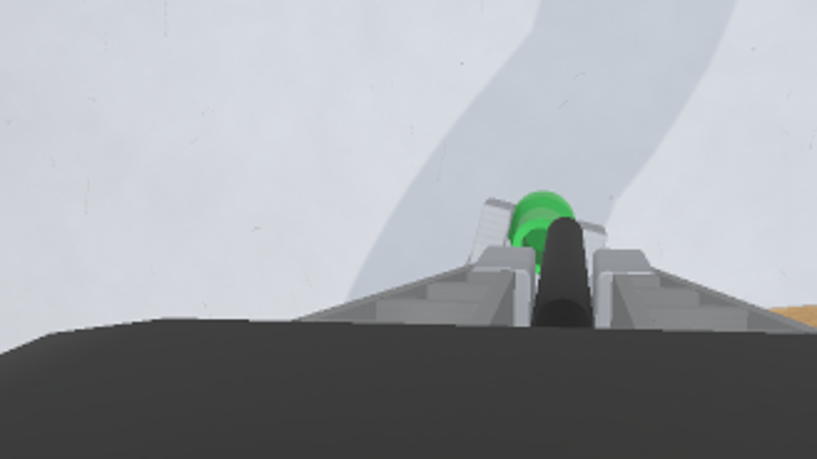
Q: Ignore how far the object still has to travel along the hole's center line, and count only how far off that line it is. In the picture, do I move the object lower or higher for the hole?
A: Move it lower in the picture.
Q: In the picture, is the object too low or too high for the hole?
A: It's too high in the picture.
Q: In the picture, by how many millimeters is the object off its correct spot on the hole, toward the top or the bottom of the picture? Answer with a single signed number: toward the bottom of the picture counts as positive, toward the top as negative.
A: -4 mm
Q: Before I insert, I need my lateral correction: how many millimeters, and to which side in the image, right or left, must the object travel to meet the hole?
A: 8 mm, left
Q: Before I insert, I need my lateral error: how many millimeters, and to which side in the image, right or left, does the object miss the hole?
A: 8 mm, right
